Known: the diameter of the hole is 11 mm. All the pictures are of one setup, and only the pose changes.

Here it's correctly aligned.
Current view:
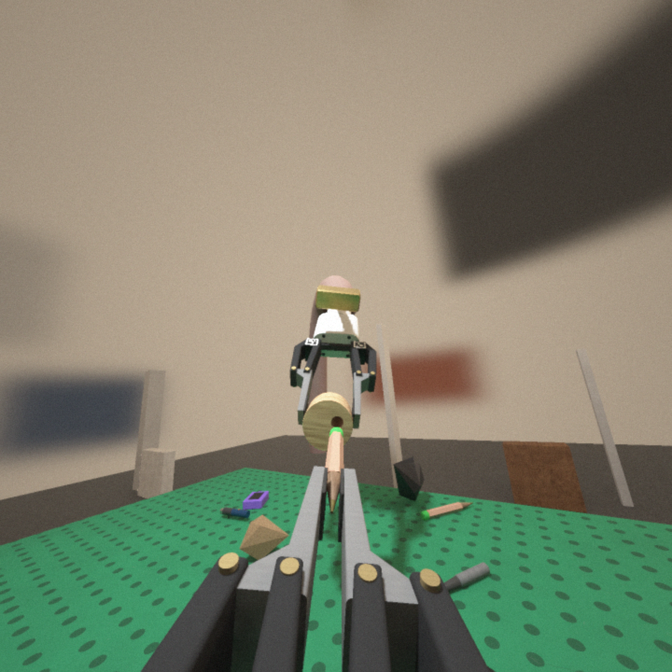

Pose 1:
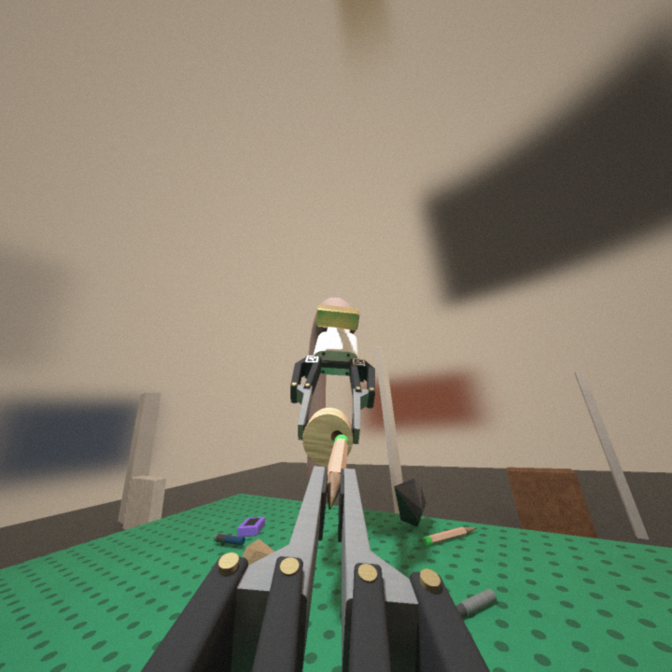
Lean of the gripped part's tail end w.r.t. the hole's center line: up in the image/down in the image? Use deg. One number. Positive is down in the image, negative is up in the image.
1
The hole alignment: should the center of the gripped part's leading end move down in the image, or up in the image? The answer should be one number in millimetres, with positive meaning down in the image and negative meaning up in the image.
4
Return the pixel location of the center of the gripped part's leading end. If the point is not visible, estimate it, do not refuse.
[341, 441]
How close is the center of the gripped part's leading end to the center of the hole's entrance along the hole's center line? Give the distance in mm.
Can't tell exactly from nearly end-on: roughly 22 to 47 mm. A look from the side would help.

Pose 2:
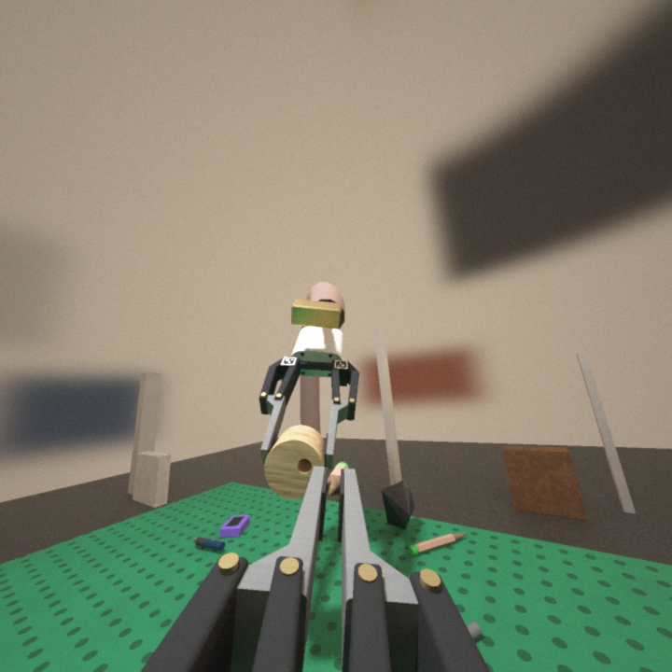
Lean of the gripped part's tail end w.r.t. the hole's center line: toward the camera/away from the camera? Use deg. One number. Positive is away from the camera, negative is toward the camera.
-19
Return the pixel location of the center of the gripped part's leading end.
[342, 469]
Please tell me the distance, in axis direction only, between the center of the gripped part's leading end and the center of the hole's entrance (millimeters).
2 mm

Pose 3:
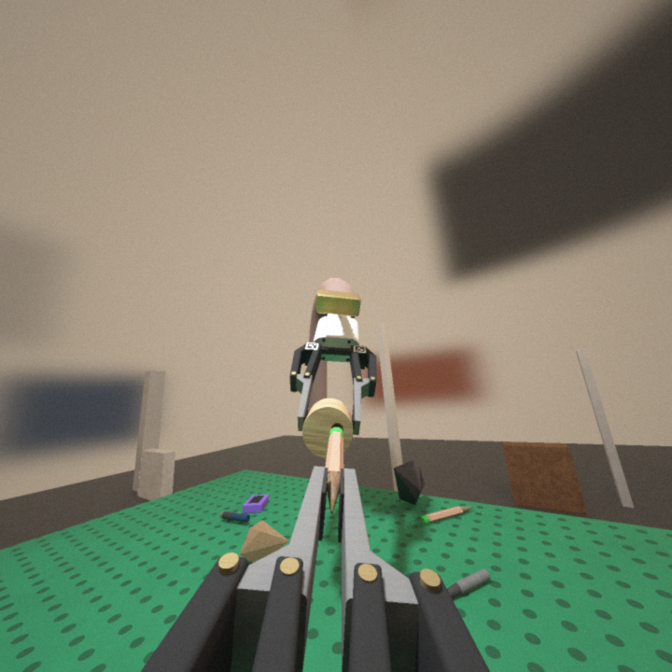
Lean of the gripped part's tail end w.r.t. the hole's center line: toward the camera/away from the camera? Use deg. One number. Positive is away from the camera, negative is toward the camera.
0
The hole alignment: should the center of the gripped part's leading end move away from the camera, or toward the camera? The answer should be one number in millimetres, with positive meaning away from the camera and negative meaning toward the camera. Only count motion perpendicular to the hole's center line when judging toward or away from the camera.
6
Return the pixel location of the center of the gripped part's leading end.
[336, 433]
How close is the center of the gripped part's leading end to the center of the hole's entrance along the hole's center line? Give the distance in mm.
Can't tell exactly at this size: roughly 19 to 43 mm. A closer look would settle it.

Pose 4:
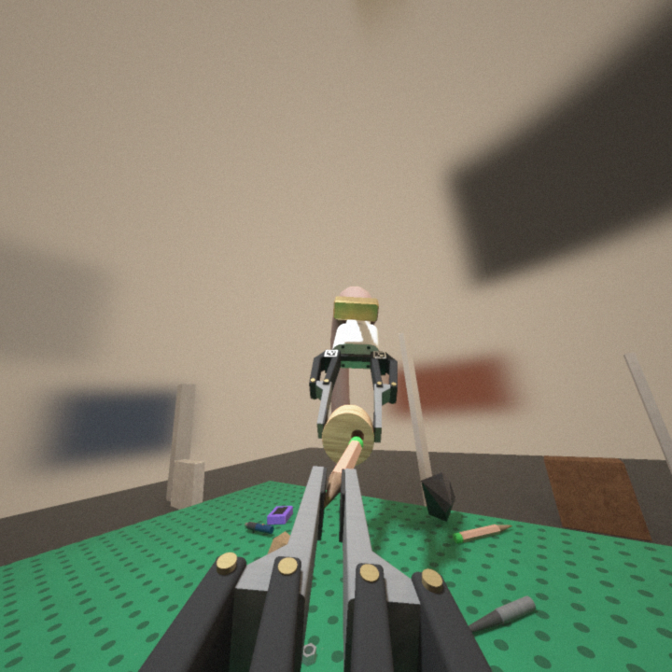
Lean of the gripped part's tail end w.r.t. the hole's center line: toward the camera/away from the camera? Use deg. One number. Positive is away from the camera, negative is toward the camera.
-2
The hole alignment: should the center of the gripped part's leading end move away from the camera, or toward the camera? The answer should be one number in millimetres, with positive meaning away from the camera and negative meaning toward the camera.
2
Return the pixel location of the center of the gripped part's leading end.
[356, 443]
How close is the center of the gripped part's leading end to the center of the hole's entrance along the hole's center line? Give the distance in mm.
Can't tell exactly at this size: roughly 15 to 38 mm. A closer look would settle it.

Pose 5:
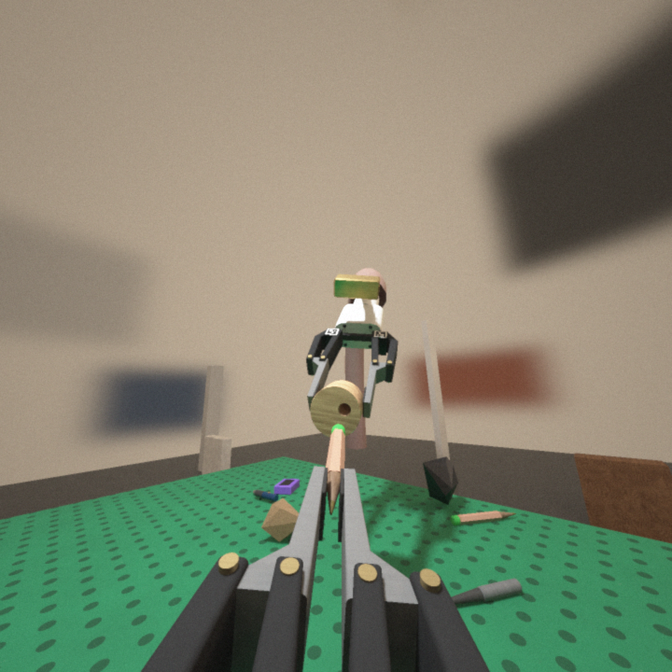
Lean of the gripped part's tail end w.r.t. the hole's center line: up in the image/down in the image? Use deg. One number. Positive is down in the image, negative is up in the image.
2
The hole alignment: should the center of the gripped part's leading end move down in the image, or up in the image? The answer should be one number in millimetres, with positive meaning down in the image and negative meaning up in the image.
-10
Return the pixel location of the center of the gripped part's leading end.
[338, 430]
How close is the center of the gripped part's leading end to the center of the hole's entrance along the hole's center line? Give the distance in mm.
Can't tell exactly at this size: roughly 15 to 38 mm. A closer look would settle it.

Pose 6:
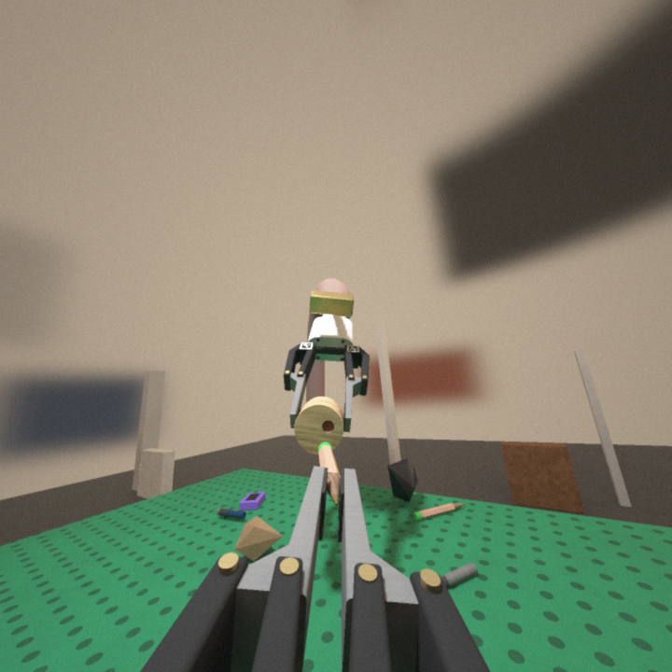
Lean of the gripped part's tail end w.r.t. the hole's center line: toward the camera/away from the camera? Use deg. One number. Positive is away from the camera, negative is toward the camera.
-10
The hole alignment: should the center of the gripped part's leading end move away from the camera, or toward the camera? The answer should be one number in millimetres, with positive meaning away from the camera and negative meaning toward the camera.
-6
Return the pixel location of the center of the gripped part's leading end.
[325, 449]
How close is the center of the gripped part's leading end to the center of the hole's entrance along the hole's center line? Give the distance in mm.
Can't tell exactly at this size: roughly 26 to 51 mm. A closer look would settle it.

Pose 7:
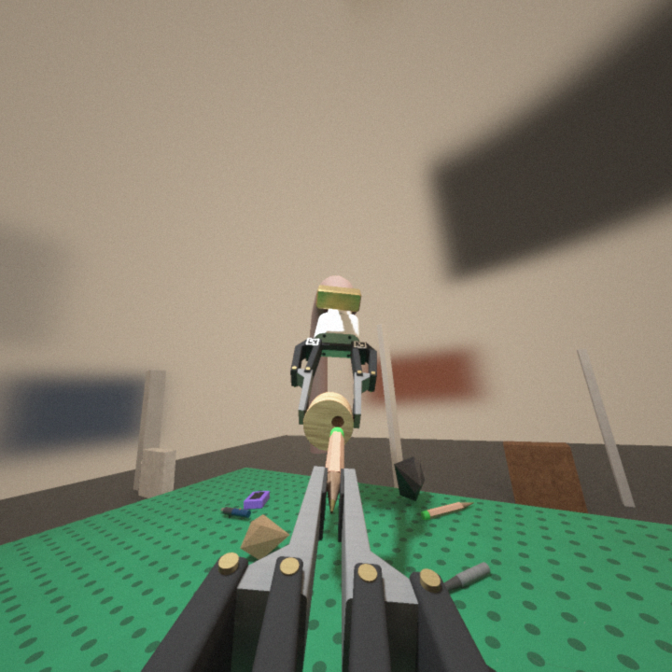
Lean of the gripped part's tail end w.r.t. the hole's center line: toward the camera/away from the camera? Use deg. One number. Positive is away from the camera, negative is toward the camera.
0
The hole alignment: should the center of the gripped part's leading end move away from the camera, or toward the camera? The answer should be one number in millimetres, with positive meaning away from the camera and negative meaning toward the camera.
0
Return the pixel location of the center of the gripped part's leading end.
[337, 433]
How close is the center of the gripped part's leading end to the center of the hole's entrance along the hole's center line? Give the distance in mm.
Can't tell exactly at this size: roughly 20 to 44 mm. A closer look would settle it.
